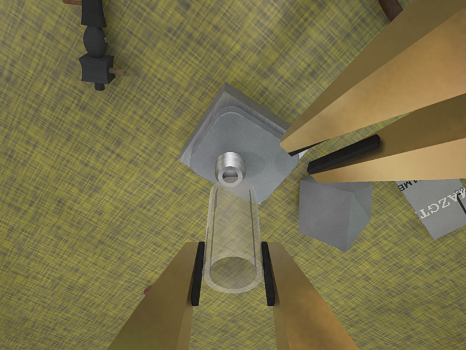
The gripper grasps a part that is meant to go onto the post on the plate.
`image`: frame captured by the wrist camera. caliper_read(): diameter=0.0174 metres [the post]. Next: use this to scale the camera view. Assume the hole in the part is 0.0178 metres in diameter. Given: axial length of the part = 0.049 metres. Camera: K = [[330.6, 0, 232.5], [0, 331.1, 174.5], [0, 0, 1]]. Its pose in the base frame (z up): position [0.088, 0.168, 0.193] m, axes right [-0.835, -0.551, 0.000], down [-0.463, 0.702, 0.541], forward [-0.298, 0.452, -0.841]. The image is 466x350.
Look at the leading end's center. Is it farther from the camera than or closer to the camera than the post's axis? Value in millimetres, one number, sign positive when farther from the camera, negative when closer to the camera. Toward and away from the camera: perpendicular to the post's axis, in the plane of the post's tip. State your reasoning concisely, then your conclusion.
Leading end at [233, 195], post at [230, 176]
Gap along the axis ≈ 20.1 mm
Pushed straight on, it lands at [233, 173]
Its miss has a component of 2.9 px closer to the camera
Scale that way ≈ 1.53 px/mm
Offset = 2.9 / 1.53 = 1.9 mm
So: -1.9
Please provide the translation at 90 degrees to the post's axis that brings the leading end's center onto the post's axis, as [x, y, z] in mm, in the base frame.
[0.3, 2.4, 0.0]
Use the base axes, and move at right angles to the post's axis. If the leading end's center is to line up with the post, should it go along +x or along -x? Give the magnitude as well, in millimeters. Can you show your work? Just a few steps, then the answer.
Move right ≈ -1.5 mm, along [-0.84, -0.54, 0.00]
Move farther from the camera ≈ 1.9 mm, along [-0.54, 0.84, 0.00]
x: -1.5 × -0.84 + 1.9 × -0.54 = 0.2 mm
So: 0.2 mm +x
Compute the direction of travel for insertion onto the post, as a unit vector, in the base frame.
[0.00, 0.00, -1.00]
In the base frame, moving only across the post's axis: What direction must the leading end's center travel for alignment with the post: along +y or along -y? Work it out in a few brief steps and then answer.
Move right ≈ -1.5 mm, along [-0.84, -0.54, 0.00]
Move farther from the camera ≈ 1.9 mm, along [-0.54, 0.84, 0.00]
y: -1.5 × -0.54 + 1.9 × 0.84 = 2.4 mm
So: +y
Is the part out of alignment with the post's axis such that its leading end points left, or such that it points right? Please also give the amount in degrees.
0°
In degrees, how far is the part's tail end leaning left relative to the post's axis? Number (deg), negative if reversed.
0
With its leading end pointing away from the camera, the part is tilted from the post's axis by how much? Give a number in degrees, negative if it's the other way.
0
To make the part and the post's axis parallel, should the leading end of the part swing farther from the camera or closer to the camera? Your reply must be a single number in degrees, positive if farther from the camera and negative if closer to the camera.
0
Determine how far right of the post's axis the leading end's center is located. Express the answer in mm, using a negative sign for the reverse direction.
+1.5
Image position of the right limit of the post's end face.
[242, 176]
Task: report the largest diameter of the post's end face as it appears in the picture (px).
25
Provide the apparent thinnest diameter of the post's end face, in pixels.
20
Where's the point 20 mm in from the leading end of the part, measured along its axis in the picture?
[233, 222]
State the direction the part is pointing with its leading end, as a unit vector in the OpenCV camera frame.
[0.00, -0.54, 0.84]
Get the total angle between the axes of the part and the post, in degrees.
0
